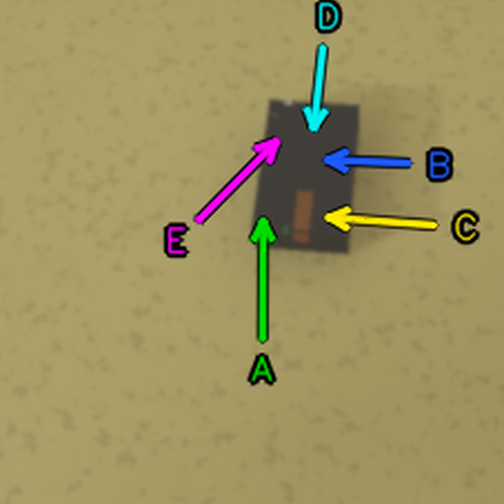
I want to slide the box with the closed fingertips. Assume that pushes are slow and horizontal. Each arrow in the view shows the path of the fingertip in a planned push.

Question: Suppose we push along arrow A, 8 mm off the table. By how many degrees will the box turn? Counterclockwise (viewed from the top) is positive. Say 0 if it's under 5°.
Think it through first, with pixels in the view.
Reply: The push goes from (262, 338) to (263, 221).
In the view, it goes mostly up.
The center of mass is at (308, 175).
The push's line passes left of the center of mass.
Pushing up, left of the center of mass, turns it clockwise.
Answer: -7
